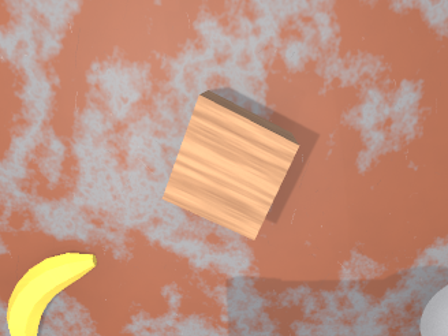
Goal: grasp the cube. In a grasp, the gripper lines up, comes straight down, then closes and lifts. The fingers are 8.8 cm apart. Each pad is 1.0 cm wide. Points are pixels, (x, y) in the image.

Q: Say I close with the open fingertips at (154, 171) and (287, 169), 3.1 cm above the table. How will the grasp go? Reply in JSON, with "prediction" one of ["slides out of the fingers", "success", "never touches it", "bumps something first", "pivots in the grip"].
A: {"prediction": "success"}
